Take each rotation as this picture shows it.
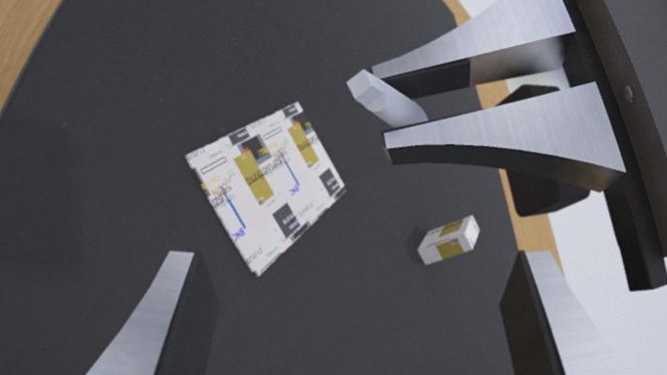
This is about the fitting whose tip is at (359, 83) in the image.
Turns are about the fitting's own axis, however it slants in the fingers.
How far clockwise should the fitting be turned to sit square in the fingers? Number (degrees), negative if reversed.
+17
